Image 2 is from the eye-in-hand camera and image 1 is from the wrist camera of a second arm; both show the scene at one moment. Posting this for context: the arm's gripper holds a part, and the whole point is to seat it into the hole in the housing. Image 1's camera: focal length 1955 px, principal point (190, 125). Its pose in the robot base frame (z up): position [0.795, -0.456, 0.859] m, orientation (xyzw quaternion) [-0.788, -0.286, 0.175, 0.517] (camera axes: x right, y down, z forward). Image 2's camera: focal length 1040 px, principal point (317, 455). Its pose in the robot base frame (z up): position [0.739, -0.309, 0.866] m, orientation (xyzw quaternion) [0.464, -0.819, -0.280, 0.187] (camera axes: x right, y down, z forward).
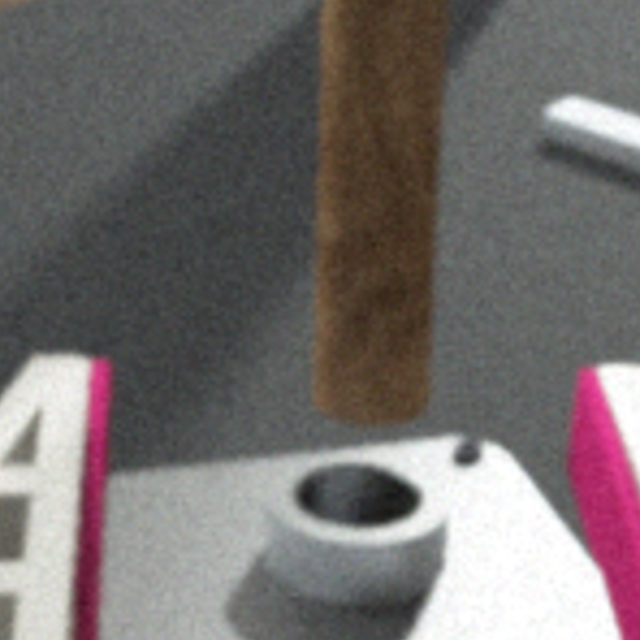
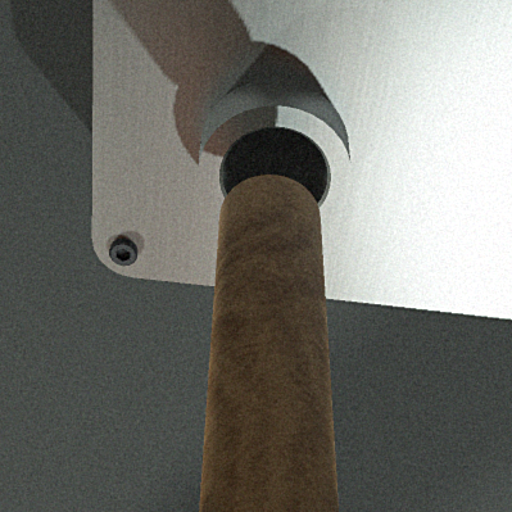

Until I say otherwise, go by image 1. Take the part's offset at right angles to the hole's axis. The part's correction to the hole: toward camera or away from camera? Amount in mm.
Away from camera, 0.8 mm.
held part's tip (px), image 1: (370, 399)
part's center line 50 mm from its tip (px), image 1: (384, 22)
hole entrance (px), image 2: (275, 178)
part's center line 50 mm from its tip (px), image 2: (269, 461)
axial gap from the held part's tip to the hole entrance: 14.2 mm
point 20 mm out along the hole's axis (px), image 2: (275, 250)
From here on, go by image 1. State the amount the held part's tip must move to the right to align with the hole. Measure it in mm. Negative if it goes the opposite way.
-1.3
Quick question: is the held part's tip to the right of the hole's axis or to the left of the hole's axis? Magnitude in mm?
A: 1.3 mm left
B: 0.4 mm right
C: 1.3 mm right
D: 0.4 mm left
C
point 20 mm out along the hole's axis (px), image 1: (362, 355)
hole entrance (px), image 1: (358, 494)
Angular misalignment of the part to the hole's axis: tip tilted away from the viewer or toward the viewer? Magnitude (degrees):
0 degrees
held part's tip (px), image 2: (270, 220)
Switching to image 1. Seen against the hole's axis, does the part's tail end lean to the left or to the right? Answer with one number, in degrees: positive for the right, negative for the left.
0
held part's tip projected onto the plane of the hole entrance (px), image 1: (367, 498)
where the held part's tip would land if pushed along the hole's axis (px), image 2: (270, 171)
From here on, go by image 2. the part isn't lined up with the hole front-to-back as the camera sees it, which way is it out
forward, toward the camera
